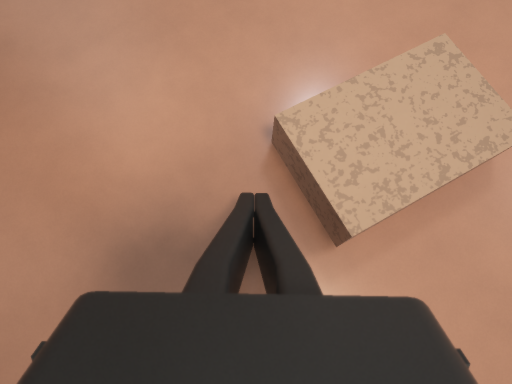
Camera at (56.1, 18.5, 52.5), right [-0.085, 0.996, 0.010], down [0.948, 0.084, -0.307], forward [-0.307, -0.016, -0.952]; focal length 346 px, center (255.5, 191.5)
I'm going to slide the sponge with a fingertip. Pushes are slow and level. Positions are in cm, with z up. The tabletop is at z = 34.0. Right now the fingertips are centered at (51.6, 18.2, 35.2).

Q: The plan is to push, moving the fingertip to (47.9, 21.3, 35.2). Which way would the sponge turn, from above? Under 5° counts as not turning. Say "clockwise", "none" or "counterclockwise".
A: clockwise

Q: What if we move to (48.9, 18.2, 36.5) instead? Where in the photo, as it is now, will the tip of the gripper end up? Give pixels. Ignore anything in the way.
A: (258, 155)
